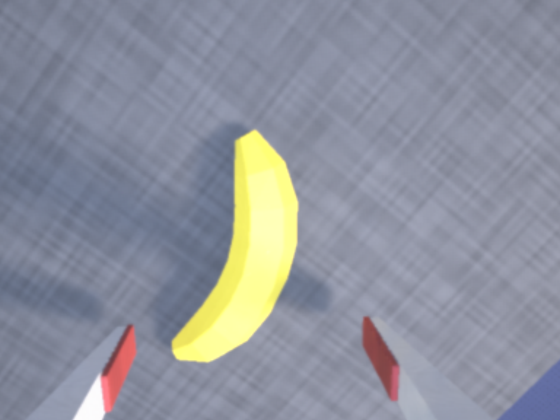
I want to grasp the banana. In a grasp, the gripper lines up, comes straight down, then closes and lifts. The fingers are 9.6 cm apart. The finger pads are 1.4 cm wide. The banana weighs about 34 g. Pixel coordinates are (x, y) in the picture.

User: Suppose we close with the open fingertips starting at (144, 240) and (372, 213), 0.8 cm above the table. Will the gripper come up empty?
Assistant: No
